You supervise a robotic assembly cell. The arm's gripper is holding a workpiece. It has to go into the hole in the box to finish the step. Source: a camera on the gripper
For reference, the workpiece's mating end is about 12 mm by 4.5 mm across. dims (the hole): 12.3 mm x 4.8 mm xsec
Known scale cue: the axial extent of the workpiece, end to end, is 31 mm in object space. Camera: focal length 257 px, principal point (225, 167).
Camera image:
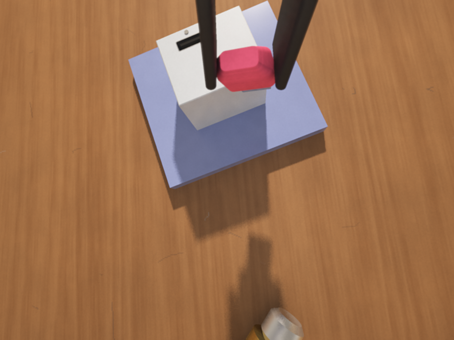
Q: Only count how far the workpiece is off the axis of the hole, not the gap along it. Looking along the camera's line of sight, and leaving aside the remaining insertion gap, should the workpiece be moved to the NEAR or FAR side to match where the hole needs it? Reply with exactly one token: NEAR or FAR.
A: FAR
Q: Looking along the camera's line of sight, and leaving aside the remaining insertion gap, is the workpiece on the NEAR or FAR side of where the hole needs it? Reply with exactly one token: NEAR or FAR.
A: NEAR
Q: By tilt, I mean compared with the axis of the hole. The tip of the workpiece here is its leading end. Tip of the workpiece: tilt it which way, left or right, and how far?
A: 12° to the left
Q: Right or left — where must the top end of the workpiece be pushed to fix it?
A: It must be pushed to the right.
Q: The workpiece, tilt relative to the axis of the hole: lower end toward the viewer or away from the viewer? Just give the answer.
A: away
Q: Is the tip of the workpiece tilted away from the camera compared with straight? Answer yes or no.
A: yes
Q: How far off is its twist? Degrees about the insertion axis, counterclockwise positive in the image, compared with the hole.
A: -20
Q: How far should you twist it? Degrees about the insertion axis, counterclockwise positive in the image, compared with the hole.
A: +20
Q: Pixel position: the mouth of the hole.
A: (190, 41)
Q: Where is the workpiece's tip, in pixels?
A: (256, 85)
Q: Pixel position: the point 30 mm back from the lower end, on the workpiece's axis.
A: (239, 59)
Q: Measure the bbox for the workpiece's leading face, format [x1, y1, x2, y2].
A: [242, 77, 271, 92]
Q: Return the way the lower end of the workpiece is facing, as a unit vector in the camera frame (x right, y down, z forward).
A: [0.29, -0.05, 0.96]
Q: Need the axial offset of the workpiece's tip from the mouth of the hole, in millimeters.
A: 2.6 mm
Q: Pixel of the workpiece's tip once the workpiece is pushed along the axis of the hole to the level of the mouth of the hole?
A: (256, 88)
